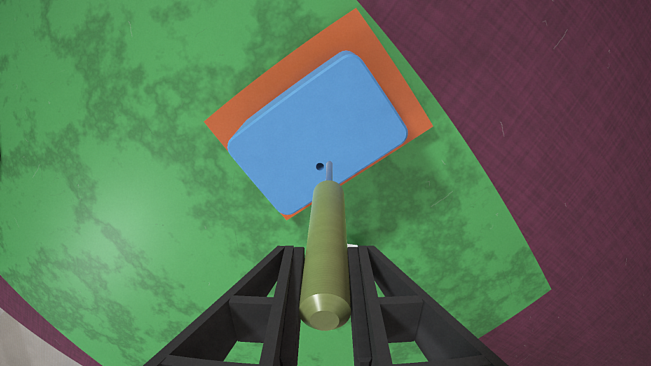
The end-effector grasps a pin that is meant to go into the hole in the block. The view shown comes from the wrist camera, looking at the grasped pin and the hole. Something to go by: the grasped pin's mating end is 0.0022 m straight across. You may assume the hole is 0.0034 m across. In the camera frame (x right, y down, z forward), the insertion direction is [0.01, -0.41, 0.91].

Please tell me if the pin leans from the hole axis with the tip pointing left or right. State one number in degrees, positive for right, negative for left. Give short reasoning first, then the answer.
Tip at (329, 161)
50 mm back along its center line: (327, 231)
If it were straight, that would be at (331, 235)
The difference has a component of 4.4 px left
At about 4.26 px/mm, that's 4.4 / 4.26 = 1.0 mm
Its rear end leans asin(1.0 / 50) = 1° that way, so its tip points right
Answer: 1

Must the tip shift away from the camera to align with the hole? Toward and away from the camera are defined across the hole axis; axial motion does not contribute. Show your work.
Tip at (329, 161), hole at (319, 166)
Gap along the axis ≈ 15.3 mm
Pushed straight in, it lands at (329, 147)
Its miss has a component of 19.0 px toward the camera
Scale that way ≈ 2.31 px/mm
Offset = 19.0 / 2.31 = 8.2 mm
Answer: Yes
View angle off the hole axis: 21°
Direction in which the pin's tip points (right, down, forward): [0.03, -0.39, 0.92]
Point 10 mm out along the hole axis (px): (319, 176)
